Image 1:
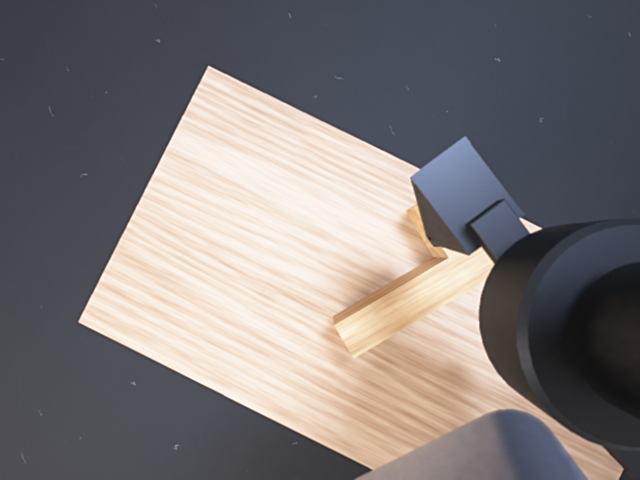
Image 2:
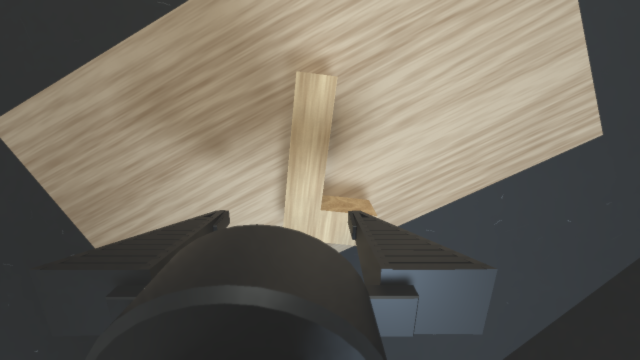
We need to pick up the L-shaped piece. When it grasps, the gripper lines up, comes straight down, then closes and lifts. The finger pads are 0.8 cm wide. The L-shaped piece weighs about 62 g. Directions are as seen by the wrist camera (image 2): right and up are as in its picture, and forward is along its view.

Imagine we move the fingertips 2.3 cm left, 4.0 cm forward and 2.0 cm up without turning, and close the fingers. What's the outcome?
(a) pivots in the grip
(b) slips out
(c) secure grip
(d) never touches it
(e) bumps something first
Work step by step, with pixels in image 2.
Open fingertips: [216, 180] and [309, 180]
Their height above the table: 0.9 cm
Way in: a finger hits the L-shaped piece at [311, 195].
Answer: e
